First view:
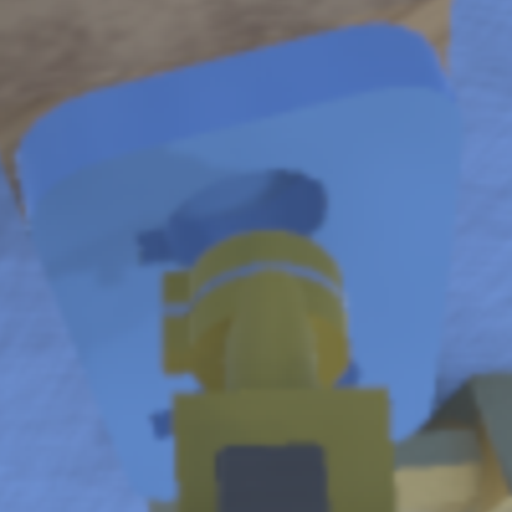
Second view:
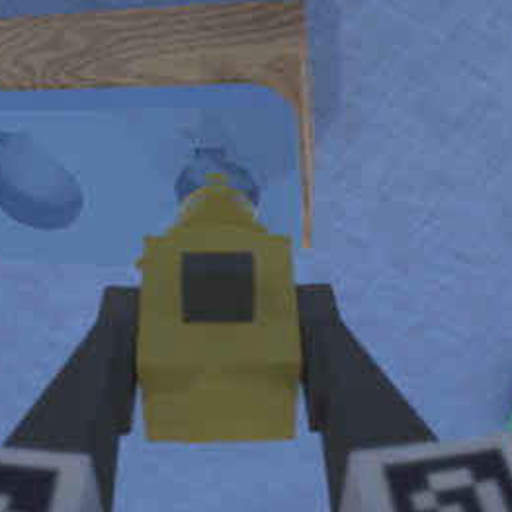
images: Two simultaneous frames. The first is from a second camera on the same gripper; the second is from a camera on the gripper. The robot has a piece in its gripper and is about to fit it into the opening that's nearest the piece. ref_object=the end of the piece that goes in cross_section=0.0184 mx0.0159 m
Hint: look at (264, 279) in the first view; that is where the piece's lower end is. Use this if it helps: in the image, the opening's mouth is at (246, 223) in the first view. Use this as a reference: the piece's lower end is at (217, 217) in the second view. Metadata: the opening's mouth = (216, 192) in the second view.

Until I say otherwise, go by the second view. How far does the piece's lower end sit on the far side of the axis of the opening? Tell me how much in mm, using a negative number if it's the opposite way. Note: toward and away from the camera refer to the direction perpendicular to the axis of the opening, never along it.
0
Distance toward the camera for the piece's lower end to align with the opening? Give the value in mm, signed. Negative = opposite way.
0
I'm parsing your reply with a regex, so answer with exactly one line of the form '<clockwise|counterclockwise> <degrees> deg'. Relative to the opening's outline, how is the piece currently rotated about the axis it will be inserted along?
clockwise 6 deg
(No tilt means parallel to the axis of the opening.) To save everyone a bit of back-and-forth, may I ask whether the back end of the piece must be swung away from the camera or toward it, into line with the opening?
Away
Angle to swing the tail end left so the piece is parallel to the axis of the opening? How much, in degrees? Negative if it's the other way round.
7
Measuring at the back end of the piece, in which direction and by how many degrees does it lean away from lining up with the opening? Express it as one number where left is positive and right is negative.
-7°
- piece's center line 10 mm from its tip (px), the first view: (269, 358)
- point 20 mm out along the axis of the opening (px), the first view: (296, 388)
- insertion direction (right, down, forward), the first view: [-0.19, -0.81, 0.55]
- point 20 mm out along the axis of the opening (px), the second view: (201, 258)
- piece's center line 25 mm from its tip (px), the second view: (218, 288)
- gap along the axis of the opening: 8 mm
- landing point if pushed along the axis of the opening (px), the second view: (222, 192)
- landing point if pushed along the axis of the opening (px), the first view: (245, 217)
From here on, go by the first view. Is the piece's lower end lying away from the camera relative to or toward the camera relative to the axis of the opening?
toward
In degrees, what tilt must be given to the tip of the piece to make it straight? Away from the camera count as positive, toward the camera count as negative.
-11°
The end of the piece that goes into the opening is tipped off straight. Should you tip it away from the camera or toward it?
toward
